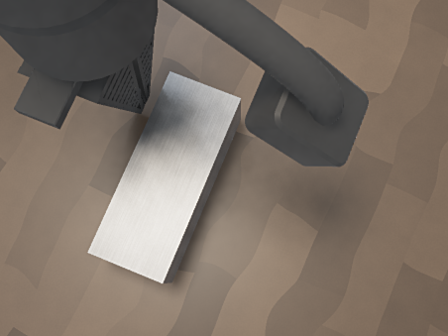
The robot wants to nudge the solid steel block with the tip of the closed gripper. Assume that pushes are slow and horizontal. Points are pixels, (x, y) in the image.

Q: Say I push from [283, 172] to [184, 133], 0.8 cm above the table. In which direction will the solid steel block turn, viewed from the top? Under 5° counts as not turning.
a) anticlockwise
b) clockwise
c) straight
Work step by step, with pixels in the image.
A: In the image, it goes mostly left.
The center of mass is at [171, 180].
The push's line passes above the center of mass.
Pushing left, above the center of mass, turns it counterclockwise.
Answer: a
